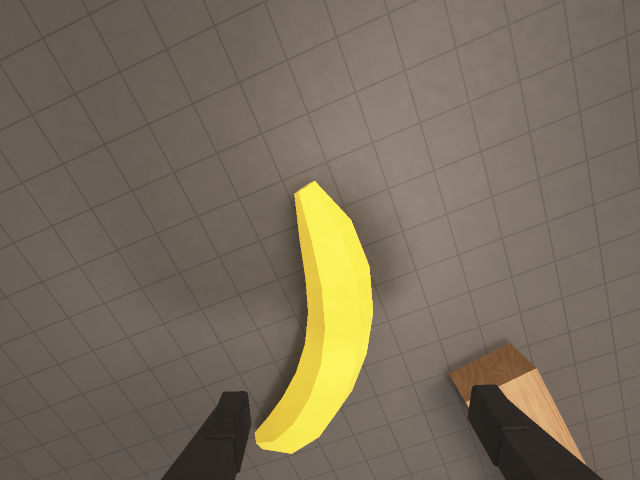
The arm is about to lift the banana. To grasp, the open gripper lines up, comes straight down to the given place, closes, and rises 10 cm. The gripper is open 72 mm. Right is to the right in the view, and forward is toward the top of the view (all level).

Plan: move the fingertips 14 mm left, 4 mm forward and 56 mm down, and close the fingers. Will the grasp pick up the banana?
Yes
